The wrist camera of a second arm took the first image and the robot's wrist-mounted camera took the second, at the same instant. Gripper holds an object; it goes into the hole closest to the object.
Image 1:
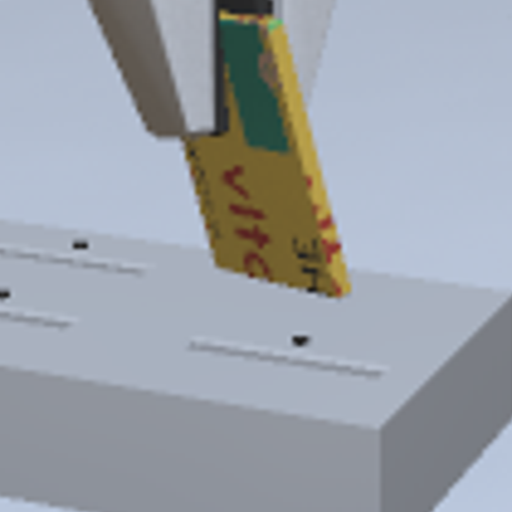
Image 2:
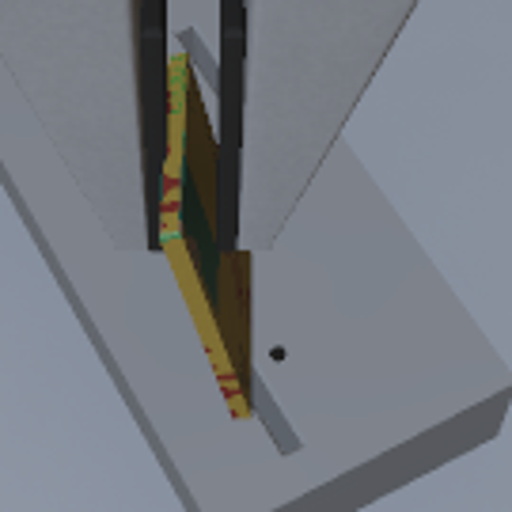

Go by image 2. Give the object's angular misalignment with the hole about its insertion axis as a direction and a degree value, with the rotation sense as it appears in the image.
clockwise 27.8 deg
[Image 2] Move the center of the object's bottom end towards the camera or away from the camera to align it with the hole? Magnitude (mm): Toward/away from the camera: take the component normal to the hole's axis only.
0.1 mm away
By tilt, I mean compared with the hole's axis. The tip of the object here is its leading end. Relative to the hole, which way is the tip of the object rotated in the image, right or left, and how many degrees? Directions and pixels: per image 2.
Right, 9.0 degrees
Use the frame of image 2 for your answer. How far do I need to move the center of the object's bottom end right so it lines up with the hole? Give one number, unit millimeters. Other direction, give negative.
0.0
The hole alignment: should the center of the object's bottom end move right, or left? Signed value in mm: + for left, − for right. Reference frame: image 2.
0.0
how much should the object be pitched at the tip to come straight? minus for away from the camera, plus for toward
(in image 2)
-8.7°
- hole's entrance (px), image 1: (283, 356)
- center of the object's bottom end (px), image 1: (282, 280)
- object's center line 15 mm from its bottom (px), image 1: (249, 158)
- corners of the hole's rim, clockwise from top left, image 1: (184, 345), (194, 337), (384, 367), (376, 376)
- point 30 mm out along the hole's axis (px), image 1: (276, 106)
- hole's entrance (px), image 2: (246, 370)
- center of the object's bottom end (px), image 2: (243, 335)
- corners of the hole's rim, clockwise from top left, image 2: (192, 302), (209, 293), (302, 443), (284, 452)
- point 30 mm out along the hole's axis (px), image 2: (234, 237)
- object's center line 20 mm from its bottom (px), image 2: (203, 222)
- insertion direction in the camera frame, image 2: [0.08, 0.36, 0.93]
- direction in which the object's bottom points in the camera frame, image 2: [0.24, 0.47, 0.85]
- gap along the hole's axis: 9.4 mm
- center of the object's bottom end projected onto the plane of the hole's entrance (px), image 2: (246, 371)
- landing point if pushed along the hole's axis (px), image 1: (284, 356)
